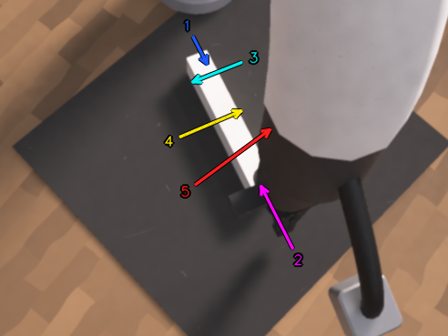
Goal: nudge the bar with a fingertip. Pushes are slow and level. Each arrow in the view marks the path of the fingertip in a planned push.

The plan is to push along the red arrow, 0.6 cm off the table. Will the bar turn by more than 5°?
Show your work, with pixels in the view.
The push goes from (195, 184) to (269, 129).
In the view, it goes mostly right.
The center of mass is at (229, 126).
The push's line passes below the center of mass.
Pushing right, below the center of mass, turns it counterclockwise.
Answer: Yes.
